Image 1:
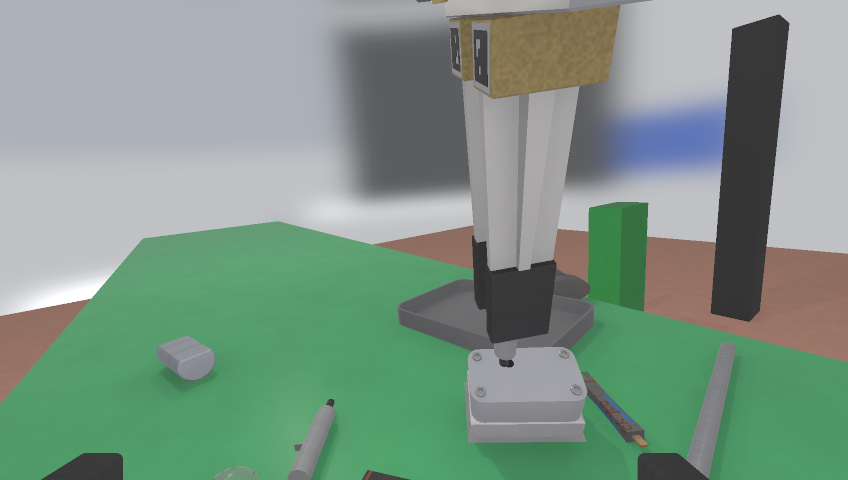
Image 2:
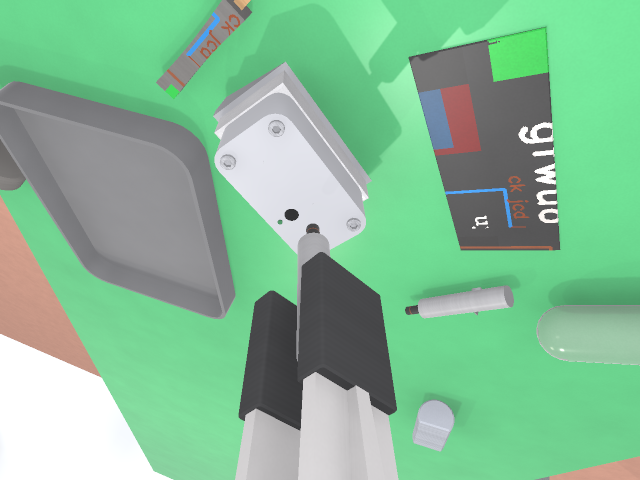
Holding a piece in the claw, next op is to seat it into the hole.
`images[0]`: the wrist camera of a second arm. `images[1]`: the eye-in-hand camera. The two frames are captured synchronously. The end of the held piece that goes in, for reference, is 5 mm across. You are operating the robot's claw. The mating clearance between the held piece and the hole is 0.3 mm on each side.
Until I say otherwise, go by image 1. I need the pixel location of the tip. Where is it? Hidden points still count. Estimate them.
[503, 363]
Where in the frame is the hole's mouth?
[508, 363]
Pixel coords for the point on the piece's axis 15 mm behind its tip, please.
[505, 345]
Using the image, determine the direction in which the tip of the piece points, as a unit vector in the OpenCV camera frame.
[0.09, 0.80, 0.60]
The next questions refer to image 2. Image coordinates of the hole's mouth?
[291, 214]
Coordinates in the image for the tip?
[312, 228]
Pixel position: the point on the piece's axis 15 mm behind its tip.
[313, 252]
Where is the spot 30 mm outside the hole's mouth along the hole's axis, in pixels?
[288, 264]
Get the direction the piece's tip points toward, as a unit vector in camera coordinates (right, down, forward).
[-0.03, -0.58, 0.82]
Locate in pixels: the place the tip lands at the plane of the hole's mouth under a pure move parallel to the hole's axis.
[312, 213]
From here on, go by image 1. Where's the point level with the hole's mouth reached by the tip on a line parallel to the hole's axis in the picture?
[503, 374]
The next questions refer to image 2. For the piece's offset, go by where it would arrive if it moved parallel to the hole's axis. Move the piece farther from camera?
Yes
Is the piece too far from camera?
No
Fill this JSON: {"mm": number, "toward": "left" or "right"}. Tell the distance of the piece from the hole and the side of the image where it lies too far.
{"mm": 8, "toward": "right"}
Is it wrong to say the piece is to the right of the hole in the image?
No
